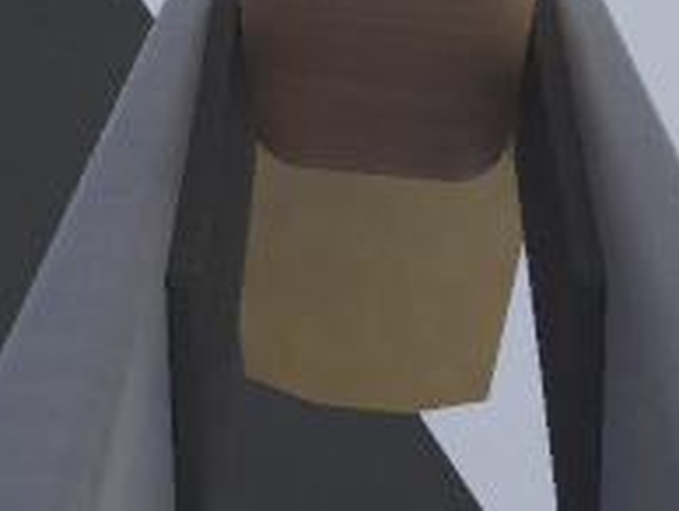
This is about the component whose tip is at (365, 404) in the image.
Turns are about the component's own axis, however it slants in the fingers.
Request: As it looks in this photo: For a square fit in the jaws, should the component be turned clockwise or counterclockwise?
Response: Counterclockwise

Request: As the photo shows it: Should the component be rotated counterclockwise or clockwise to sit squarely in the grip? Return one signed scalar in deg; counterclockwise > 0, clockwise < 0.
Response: 5

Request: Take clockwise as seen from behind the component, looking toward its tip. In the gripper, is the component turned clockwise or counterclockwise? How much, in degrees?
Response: 5 degrees clockwise

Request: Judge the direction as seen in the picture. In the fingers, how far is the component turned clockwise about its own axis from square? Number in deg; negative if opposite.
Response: 5
